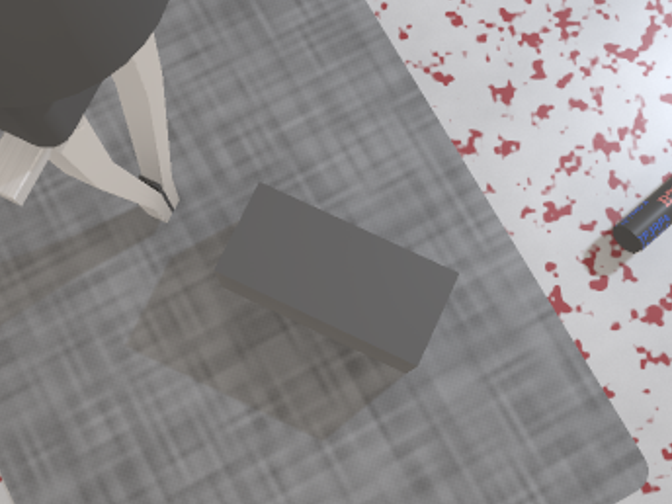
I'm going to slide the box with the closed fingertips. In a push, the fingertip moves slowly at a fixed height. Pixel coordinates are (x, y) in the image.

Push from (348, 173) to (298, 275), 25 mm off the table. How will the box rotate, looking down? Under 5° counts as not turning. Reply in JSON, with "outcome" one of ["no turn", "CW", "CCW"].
{"outcome": "CCW"}
